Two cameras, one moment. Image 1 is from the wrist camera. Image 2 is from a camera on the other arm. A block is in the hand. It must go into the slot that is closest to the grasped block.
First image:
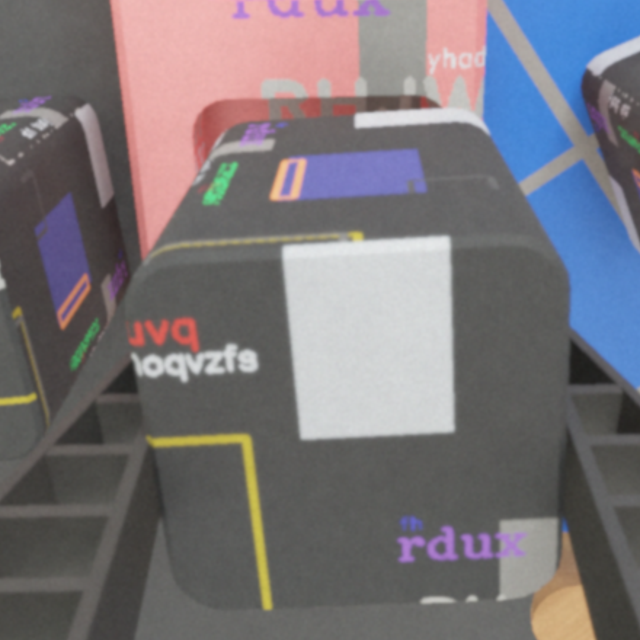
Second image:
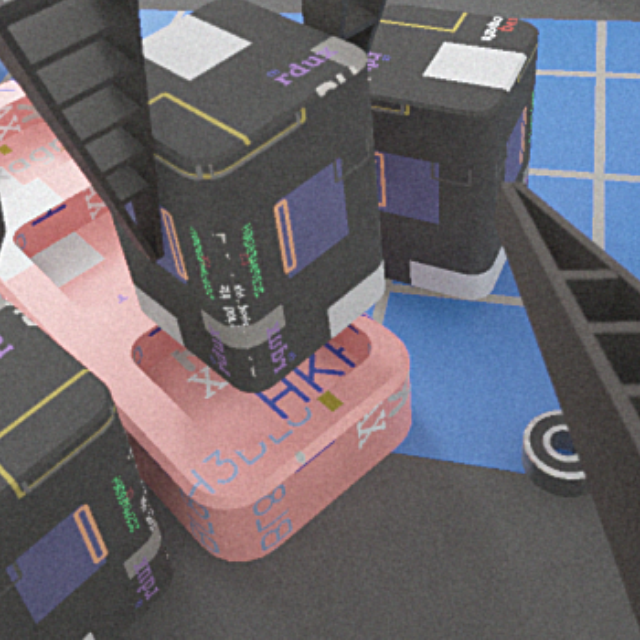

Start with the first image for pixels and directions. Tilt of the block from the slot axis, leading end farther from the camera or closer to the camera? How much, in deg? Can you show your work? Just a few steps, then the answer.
If it were straight, the block would be seen about 20° from end-on
It's seen about 19° from end-on
Its back end leans 20 - 19 = 1° closer to the camera, so its leading end points farther from the camera
So: Farther, 1 degree

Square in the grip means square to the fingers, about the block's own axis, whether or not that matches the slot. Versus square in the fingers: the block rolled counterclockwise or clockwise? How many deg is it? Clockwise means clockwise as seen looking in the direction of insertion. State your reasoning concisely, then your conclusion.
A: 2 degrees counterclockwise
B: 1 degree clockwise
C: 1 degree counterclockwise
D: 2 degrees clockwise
Across its leading end, its midline runs from [231, 253] to [485, 238]
Square in the fingers, that would run from [231, 247] to [484, 243]
So it's rolled about 2° counterclockwise
So: A

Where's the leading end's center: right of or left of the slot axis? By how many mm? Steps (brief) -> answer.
Leading end at [357, 245], slot at [324, 222]
Gap along the axis ≈ 13.6 mm
Pushed straight in, it lands at [357, 220]
Its miss has a component of 32.4 px right
Scale that way ≈ 5.31 px/mm
Offset = 32.4 / 5.31 = 6.1 mm
So: Right, 6.1 mm

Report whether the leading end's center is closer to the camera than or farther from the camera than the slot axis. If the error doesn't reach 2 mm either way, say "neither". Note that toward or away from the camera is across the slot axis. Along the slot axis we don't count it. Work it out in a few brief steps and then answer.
The first image: leading end at [357, 245], slot at [324, 222]
The second image: leading end at [260, 296], slot at [248, 347]
Let g be the gap along the axis, d the offset away from the first image's camera, and s the offset to the right in the first image
s ≈ 6.1 mm
In the first image it looks 3.6 mm out along the axis: 0.32 g + 0.95 d - 0.05 s = 3.6
In the second image it looks 11.5 mm out along the axis: 0.67 g - 0.66 d + 0.35 s = 11.5
Solving: g = 13.5 mm, d = -0.4 mm
So: neither

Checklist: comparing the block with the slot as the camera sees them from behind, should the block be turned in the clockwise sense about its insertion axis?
Yes

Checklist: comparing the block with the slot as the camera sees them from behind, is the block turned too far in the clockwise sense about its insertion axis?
No

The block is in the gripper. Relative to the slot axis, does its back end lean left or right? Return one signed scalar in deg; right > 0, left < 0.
-1
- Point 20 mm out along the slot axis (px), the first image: [321, 260]
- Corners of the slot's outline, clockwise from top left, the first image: [188, 99], [452, 93], [446, 332], [210, 337]
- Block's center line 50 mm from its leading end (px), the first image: [356, 379]
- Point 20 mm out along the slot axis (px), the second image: [237, 291]
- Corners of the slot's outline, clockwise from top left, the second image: [120, 349], [260, 255], [383, 346], [234, 462]
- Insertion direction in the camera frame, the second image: [0.14, 0.76, 0.63]
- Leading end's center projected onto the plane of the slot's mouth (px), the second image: [267, 334]
